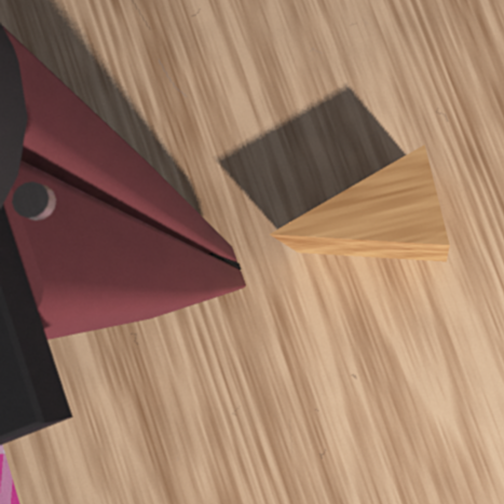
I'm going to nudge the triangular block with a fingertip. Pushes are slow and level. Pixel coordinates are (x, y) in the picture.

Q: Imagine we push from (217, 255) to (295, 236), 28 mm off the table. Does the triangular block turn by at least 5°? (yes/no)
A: no
